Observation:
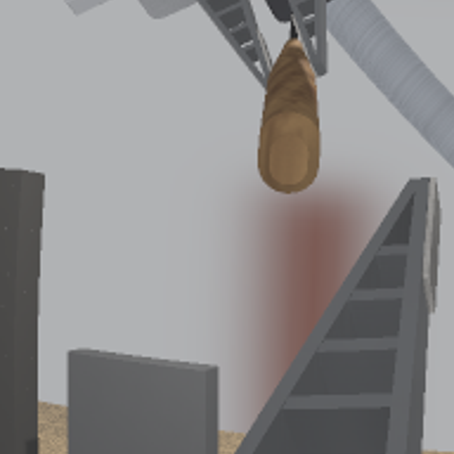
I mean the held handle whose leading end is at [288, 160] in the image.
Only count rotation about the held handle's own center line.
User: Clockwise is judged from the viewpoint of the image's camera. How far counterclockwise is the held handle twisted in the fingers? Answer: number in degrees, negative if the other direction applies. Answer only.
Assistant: -28
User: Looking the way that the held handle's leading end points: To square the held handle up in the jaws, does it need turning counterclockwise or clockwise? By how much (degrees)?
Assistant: 28° clockwise
